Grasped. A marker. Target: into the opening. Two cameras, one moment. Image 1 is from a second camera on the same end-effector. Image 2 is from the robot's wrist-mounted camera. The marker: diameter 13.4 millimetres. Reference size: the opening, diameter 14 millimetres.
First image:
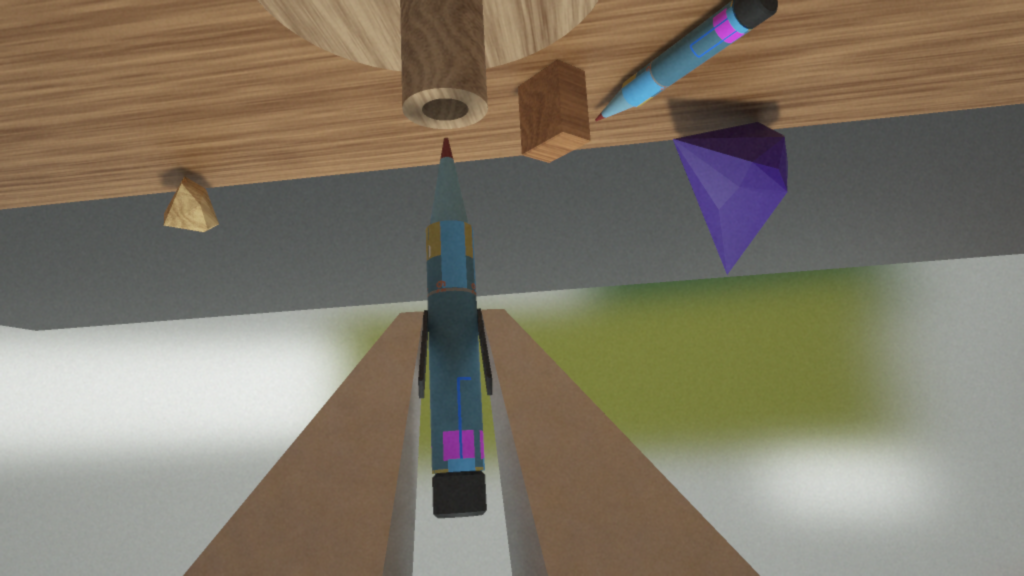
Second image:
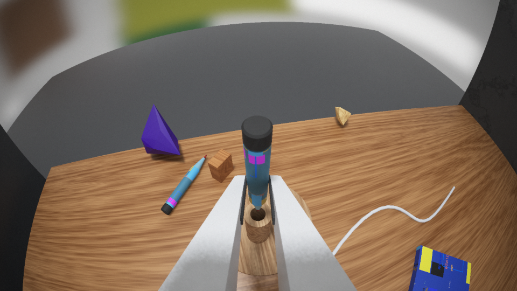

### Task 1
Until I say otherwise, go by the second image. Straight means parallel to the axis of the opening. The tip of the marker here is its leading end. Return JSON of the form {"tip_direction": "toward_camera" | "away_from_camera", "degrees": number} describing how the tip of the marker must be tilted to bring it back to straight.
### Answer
{"tip_direction": "toward_camera", "degrees": 5}

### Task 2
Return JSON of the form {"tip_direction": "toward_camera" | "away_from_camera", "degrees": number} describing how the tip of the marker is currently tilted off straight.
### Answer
{"tip_direction": "away_from_camera", "degrees": 5}

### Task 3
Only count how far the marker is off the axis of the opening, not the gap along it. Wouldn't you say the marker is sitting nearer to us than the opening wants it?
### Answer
Yes

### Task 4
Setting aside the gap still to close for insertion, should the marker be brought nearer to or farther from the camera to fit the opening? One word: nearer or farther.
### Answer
farther
